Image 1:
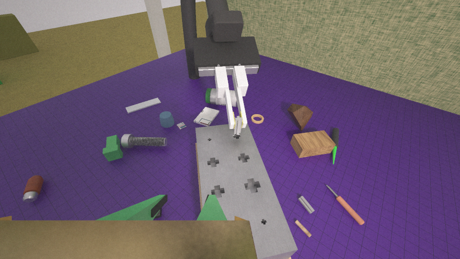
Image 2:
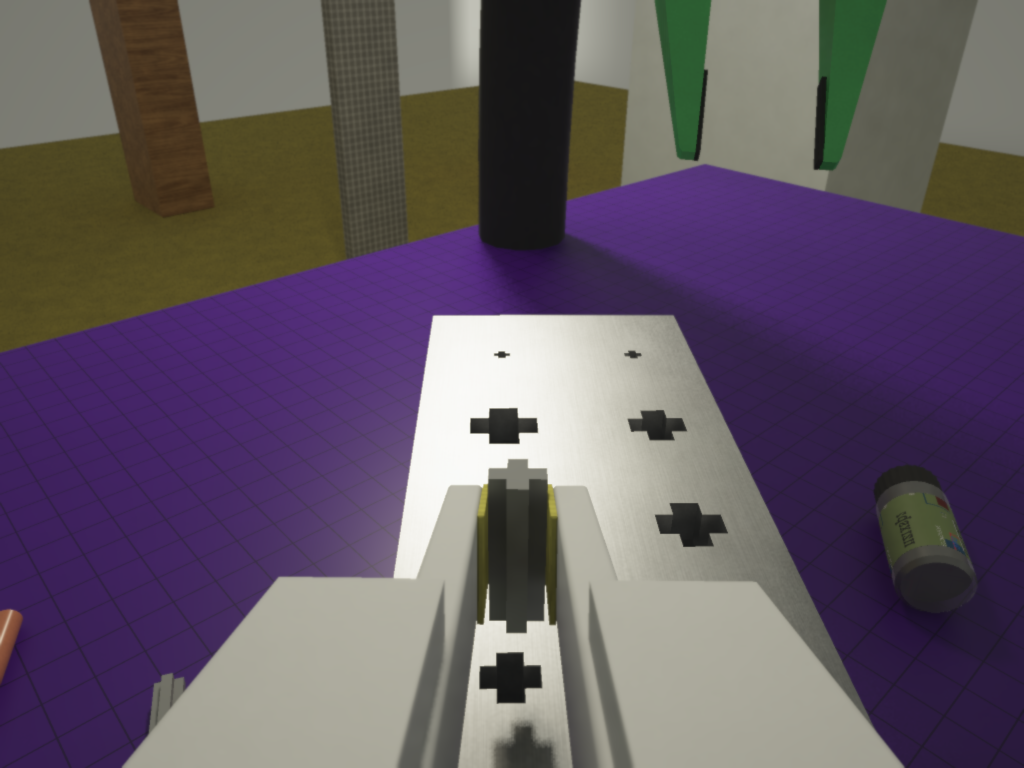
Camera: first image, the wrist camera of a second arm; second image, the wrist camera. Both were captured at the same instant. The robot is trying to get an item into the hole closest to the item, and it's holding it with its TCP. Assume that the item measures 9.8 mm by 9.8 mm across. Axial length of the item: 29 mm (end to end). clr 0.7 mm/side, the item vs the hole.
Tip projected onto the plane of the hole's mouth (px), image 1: [236, 137]
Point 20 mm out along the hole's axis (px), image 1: [237, 126]
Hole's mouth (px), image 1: [236, 136]
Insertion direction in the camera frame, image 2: [-0.01, 0.87, 0.49]
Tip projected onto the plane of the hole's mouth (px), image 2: [515, 661]
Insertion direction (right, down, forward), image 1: [-0.02, 0.72, 0.69]
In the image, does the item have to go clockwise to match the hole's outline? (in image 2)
No.
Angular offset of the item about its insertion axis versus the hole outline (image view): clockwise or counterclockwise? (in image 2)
clockwise
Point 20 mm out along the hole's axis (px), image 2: [511, 596]
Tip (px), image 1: [237, 132]
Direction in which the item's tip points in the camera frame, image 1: [-0.05, 0.66, 0.75]
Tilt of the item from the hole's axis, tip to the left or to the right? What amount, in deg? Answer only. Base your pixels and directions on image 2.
0°
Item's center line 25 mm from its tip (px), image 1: [238, 120]
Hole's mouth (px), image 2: [510, 677]
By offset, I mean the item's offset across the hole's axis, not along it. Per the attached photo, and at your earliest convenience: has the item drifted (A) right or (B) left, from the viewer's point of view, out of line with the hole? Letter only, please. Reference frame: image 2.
A
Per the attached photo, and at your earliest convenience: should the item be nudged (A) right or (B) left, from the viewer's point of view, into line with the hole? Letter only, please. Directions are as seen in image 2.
B
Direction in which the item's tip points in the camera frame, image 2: [0.00, 0.91, 0.41]
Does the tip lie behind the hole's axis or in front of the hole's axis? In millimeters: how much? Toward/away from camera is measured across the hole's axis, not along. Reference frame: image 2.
Behind, 3.5 mm
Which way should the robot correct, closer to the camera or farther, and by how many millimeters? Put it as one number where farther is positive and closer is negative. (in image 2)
-3.5 mm
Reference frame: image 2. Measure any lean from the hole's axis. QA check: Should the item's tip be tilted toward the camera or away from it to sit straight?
The tip should be tilted 5° away from the camera.
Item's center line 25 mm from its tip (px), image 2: [517, 495]
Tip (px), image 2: [516, 614]
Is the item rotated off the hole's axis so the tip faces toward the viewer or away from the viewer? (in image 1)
Away
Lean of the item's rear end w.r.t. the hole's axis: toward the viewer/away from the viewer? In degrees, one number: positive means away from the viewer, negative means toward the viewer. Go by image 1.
-5
